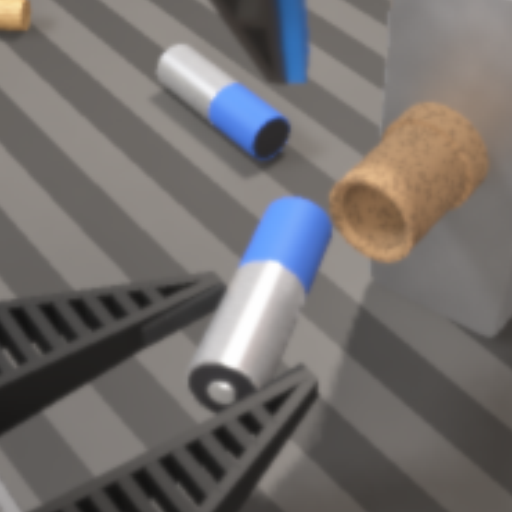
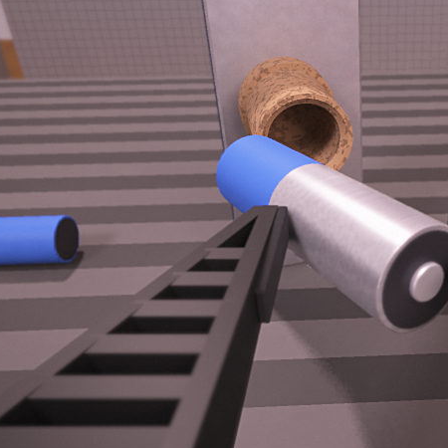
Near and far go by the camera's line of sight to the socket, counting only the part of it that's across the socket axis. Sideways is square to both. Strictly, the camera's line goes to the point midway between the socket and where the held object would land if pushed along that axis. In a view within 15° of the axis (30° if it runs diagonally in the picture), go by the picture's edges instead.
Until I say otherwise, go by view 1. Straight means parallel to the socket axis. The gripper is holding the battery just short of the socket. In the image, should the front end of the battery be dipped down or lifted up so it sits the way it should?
down
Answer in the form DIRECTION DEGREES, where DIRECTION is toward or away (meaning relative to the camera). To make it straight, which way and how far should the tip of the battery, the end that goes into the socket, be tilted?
toward 13
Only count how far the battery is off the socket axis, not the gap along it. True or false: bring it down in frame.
True
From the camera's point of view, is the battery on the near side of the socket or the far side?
The far side.
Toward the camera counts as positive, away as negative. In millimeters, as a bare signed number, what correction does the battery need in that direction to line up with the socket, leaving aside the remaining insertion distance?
11.0
